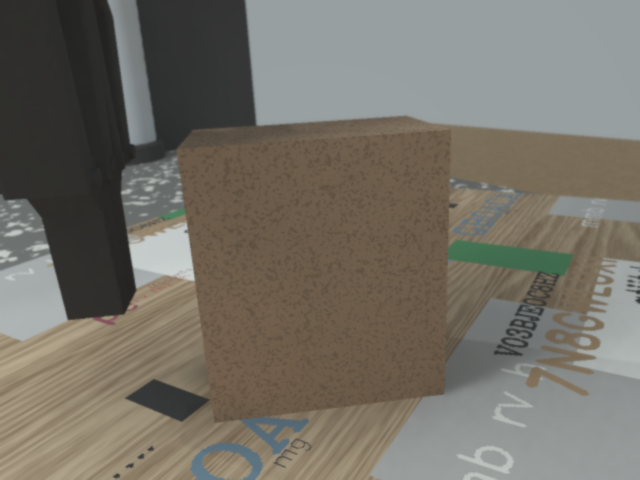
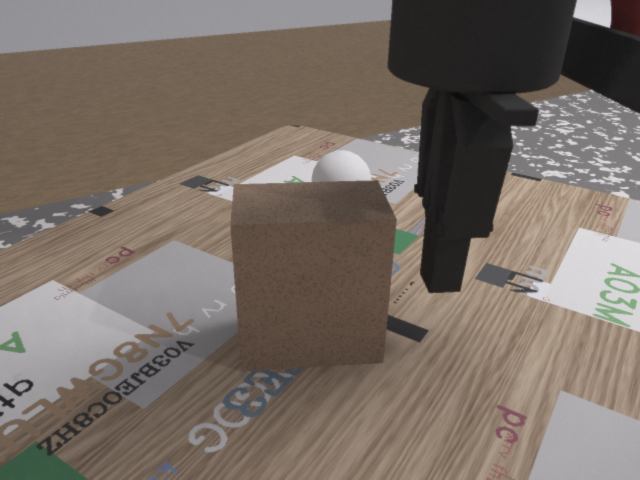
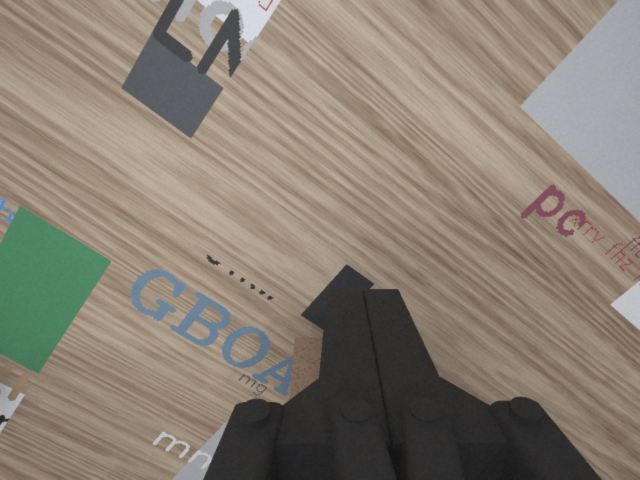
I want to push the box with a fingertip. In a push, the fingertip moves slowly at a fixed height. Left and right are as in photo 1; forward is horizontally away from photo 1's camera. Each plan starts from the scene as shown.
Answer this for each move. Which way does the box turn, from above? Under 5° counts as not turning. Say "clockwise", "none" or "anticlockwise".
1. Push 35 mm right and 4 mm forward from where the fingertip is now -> none
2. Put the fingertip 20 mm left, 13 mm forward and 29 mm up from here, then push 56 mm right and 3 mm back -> none
